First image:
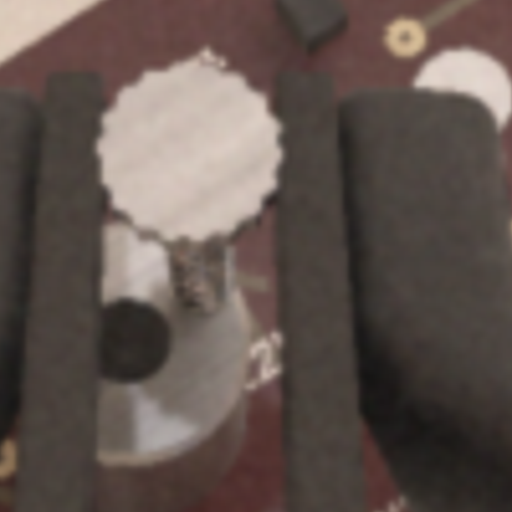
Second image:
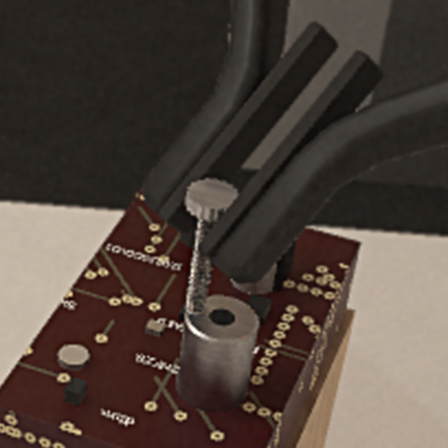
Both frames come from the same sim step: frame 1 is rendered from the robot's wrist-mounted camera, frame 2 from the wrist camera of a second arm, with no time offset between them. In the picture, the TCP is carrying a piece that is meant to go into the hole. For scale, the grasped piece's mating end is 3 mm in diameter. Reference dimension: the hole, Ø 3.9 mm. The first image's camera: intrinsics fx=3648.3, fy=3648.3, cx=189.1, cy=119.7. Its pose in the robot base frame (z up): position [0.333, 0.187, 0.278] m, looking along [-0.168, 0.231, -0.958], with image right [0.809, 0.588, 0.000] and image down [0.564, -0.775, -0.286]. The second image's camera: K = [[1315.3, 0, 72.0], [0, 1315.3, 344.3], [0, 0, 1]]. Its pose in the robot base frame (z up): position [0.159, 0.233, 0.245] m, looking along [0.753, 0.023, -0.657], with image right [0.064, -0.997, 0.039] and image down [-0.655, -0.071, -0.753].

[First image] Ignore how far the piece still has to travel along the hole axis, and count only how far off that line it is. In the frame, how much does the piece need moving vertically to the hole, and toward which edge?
2.5 mm, toward the bottom edge
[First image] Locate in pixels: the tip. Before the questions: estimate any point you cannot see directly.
(203, 284)
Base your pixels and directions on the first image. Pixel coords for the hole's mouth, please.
(127, 340)
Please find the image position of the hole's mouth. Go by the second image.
(222, 317)
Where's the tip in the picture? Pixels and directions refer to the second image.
(195, 308)
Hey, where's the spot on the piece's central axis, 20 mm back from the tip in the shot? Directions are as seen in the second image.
(212, 199)
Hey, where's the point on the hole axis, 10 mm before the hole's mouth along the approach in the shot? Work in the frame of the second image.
(230, 263)
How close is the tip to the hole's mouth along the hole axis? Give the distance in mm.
0.2 mm
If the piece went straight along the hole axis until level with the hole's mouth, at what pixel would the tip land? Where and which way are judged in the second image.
(195, 309)
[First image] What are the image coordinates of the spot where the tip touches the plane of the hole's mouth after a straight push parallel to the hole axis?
(203, 285)
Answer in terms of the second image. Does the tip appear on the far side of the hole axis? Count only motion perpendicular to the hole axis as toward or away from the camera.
Yes
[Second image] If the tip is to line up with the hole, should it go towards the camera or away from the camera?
Towards
